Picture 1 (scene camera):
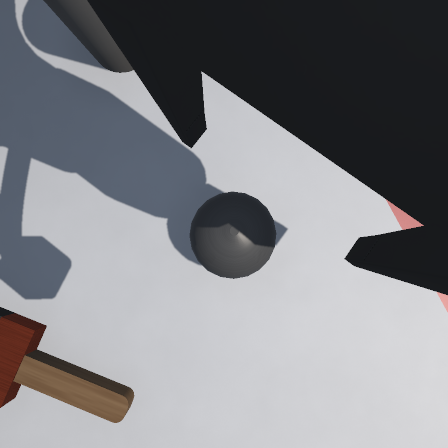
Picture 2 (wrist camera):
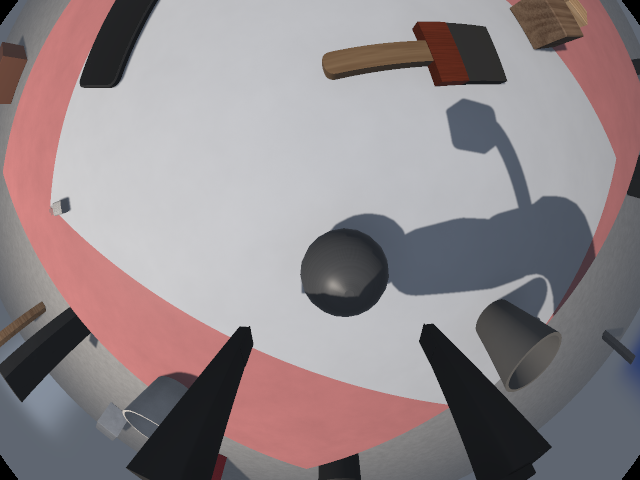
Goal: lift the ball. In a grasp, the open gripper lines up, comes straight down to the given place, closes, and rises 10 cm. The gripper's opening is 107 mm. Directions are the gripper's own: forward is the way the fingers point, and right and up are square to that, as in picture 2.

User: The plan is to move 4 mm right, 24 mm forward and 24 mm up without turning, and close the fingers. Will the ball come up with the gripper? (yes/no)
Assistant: yes

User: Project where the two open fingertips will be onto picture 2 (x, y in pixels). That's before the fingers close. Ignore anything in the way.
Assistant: (261, 284) and (420, 282)
